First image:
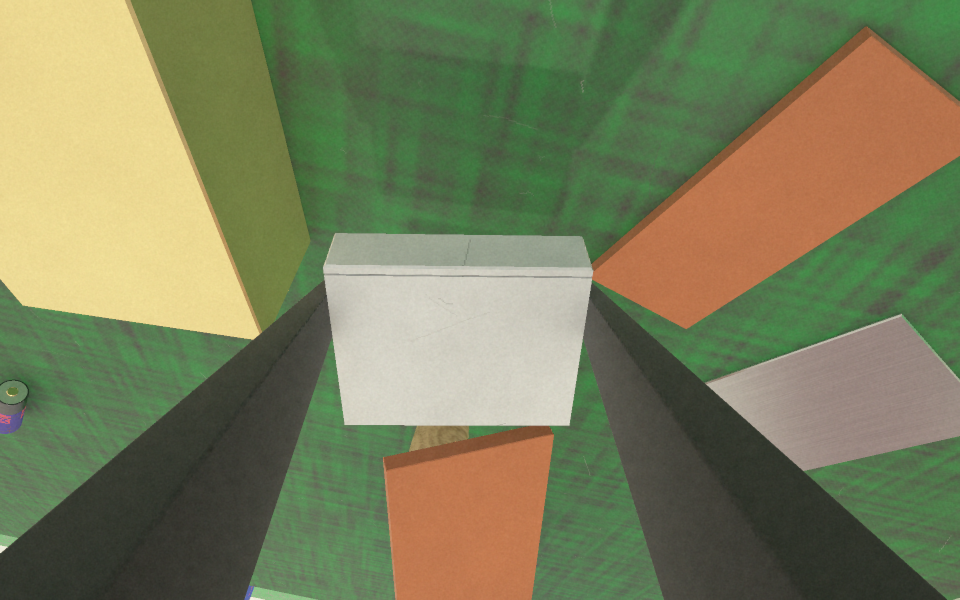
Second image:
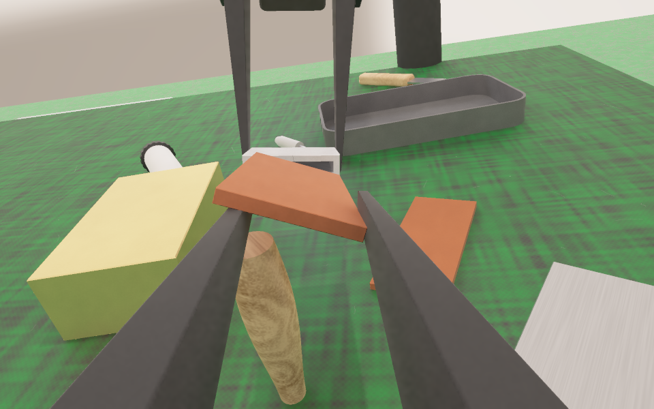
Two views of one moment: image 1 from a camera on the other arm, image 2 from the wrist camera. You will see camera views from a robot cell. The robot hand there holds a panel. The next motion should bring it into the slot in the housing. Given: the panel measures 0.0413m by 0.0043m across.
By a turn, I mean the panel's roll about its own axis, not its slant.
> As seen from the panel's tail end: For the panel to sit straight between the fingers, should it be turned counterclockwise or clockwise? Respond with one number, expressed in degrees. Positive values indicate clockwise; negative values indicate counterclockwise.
-16
